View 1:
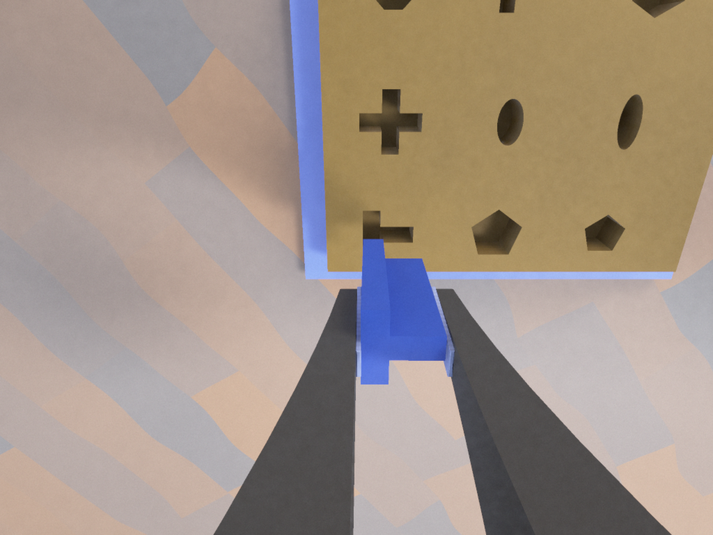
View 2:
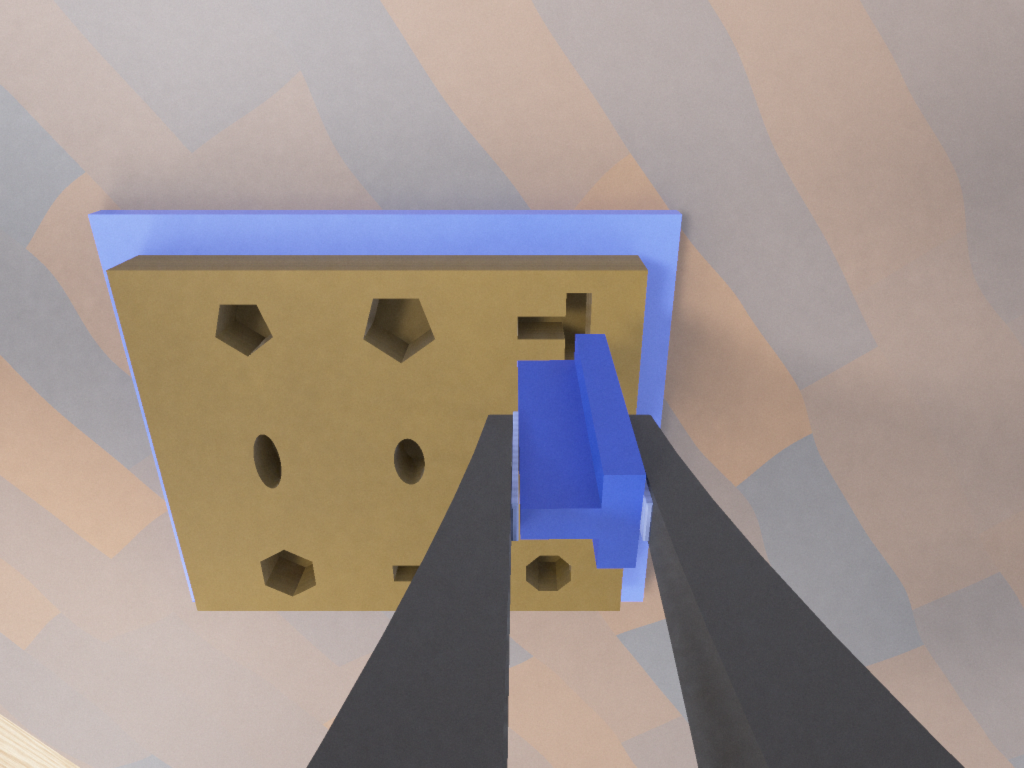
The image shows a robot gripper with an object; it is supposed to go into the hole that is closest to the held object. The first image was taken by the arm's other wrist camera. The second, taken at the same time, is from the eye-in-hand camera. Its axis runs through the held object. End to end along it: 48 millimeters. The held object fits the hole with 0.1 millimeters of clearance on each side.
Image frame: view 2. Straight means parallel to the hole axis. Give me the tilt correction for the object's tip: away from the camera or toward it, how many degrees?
Away from the camera, 4°

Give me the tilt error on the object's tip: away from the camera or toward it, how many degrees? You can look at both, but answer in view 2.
Toward the camera, 4°
